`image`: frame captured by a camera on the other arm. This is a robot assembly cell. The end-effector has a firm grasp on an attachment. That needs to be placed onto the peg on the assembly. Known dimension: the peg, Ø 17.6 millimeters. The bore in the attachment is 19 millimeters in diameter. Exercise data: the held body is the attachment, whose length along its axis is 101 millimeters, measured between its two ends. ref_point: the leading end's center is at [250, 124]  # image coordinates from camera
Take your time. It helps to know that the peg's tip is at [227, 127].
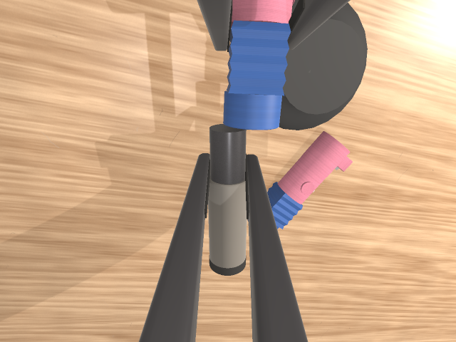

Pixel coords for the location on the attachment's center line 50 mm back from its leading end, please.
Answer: [259, 6]
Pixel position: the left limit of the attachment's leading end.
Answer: [223, 123]
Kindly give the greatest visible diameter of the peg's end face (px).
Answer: 37 px
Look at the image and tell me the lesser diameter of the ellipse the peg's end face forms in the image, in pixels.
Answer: 9 px
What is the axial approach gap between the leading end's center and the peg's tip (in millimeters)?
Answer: 1 mm
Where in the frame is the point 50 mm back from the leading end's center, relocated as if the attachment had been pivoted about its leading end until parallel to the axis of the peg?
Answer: [254, 4]
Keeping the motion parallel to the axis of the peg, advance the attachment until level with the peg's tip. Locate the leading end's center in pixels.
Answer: [250, 127]
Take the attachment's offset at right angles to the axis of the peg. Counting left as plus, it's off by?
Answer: -11 mm
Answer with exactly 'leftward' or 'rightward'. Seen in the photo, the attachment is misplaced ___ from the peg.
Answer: rightward
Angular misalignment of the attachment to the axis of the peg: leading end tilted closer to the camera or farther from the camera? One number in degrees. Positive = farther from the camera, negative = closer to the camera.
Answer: -3
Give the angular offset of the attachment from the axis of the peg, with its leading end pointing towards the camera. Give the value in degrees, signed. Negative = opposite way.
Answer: 3
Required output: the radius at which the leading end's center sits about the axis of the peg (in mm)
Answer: 11 mm
